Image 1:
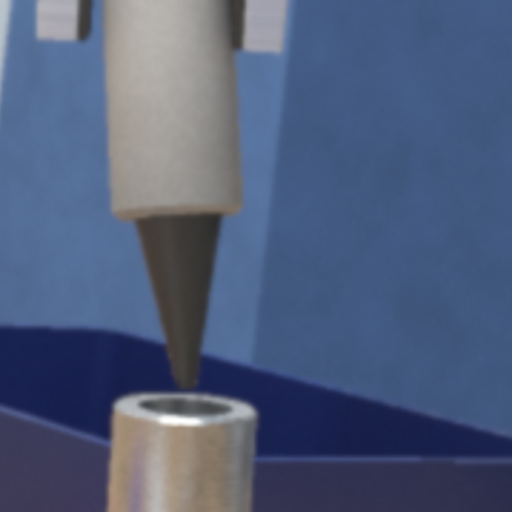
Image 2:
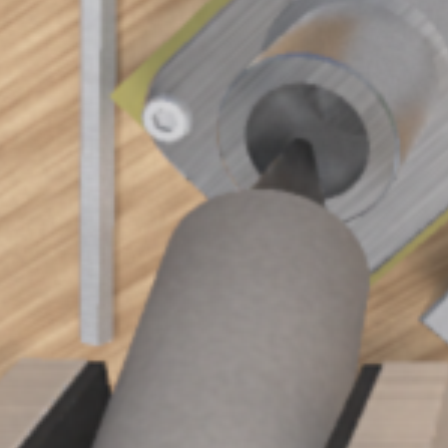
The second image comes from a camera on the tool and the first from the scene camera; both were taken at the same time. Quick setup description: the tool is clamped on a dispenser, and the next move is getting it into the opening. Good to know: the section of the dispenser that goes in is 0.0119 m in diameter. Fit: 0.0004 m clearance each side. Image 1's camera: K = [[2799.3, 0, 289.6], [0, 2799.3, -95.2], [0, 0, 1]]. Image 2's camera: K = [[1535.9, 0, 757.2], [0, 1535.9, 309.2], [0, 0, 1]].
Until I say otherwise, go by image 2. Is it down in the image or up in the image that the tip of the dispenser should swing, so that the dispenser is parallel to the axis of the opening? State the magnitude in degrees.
10° down
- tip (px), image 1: (186, 388)
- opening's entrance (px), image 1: (185, 406)
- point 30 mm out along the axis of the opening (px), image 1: (199, 178)
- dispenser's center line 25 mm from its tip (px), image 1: (177, 197)
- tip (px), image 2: (301, 148)
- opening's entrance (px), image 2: (307, 142)
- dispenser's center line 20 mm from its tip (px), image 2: (273, 254)
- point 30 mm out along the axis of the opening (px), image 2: (218, 252)
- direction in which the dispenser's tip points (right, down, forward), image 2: [-0.12, -0.56, 0.82]
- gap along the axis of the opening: 2.4 mm
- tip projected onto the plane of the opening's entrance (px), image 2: (307, 141)
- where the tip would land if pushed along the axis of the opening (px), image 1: (185, 407)

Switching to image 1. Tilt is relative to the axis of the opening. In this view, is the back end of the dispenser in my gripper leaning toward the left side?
Yes

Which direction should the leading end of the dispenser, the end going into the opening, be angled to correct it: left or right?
left
